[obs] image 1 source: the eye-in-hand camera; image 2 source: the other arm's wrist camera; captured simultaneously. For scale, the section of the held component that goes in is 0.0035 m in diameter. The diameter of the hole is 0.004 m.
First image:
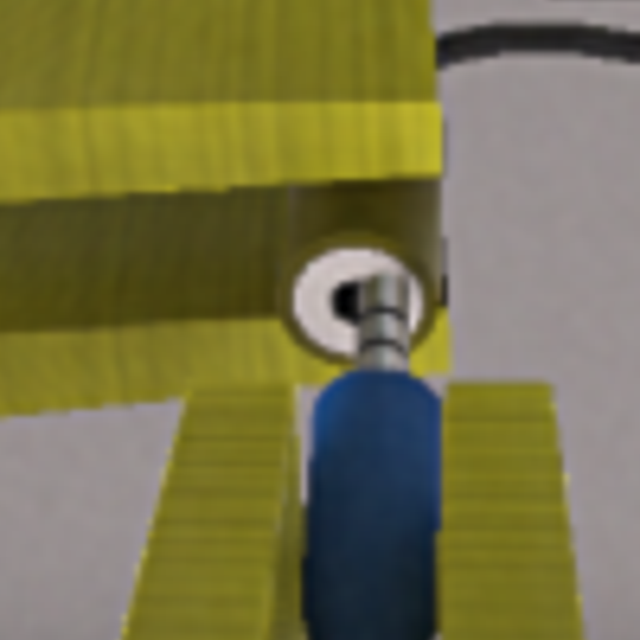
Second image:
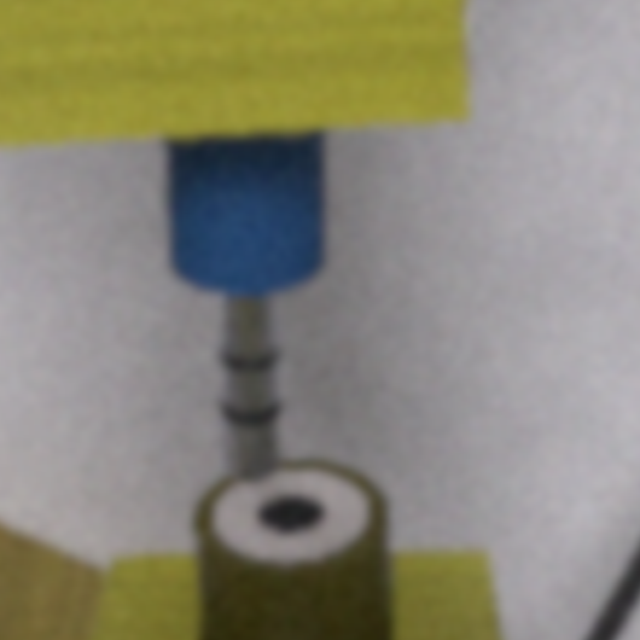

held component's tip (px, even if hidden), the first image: (384, 289)
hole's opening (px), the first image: (357, 302)
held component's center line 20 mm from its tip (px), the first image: (376, 481)
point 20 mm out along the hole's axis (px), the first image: (343, 484)
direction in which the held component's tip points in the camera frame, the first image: [0.01, -0.67, 0.74]
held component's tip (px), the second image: (252, 470)
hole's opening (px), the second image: (290, 514)
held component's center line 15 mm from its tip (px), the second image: (247, 241)
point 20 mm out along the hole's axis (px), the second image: (274, 205)
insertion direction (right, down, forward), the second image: [0.01, 0.74, 0.67]
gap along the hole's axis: 2 mm
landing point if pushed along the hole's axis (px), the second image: (253, 495)
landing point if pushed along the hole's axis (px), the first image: (384, 274)

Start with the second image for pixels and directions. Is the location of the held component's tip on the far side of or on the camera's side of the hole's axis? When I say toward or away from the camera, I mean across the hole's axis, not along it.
far side

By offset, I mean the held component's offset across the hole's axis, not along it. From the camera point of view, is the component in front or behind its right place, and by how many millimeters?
Behind, 2 mm

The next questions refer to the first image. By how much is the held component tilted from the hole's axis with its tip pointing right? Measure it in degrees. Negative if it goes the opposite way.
-1
